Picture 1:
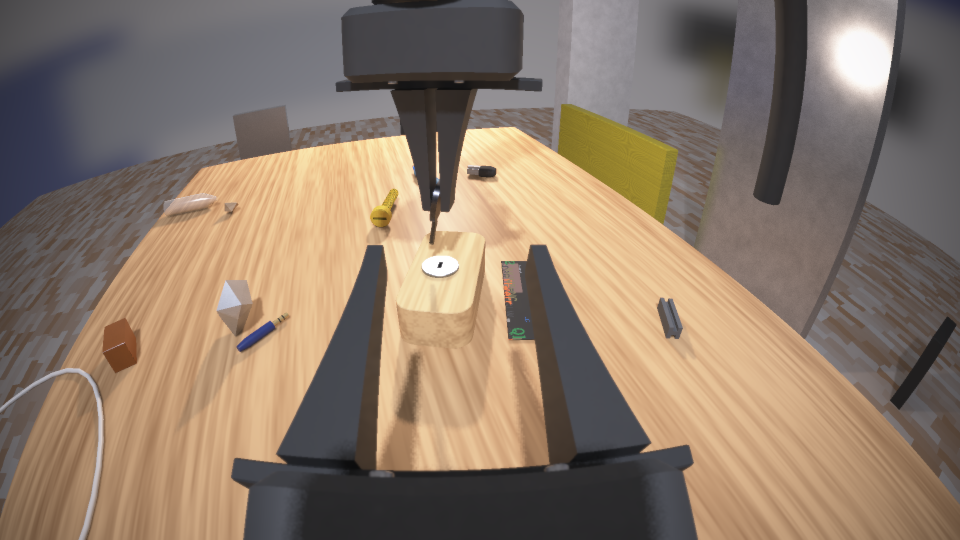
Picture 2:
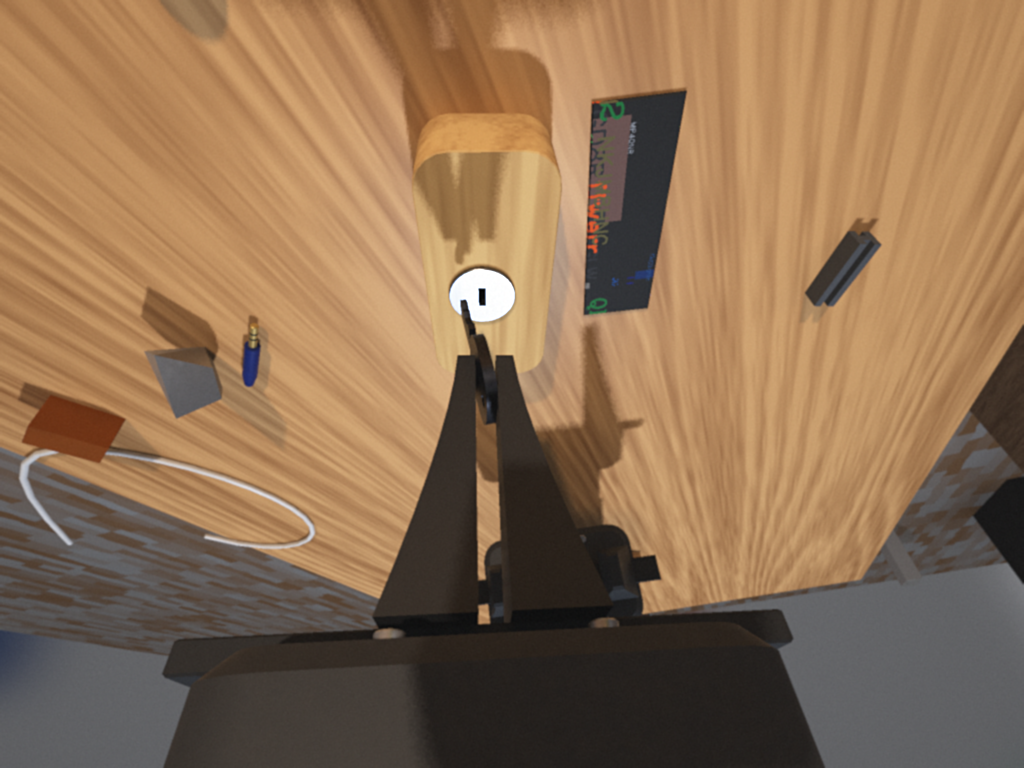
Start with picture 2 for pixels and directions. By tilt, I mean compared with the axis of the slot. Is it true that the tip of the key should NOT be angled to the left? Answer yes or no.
yes
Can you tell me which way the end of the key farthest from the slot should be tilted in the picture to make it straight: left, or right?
Left
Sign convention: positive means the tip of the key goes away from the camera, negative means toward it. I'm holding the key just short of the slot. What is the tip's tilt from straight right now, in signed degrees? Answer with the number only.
-4.9
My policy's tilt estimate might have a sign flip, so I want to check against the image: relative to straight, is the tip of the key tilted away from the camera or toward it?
The tip is tilted toward the camera.
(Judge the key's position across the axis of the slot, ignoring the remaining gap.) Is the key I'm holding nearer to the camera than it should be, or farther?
It's nearer than it should be.
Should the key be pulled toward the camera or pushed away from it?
pushed
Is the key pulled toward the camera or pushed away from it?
pulled
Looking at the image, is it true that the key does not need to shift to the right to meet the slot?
No
